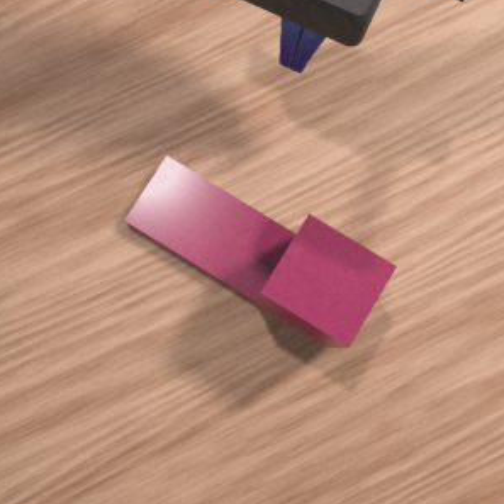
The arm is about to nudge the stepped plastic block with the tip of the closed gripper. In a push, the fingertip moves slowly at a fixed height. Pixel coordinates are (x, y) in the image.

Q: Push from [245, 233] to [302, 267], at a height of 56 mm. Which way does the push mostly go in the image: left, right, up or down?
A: right

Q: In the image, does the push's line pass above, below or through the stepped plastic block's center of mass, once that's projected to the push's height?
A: Through it

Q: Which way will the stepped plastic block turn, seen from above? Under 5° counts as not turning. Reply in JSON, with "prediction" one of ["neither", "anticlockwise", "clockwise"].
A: {"prediction": "neither"}
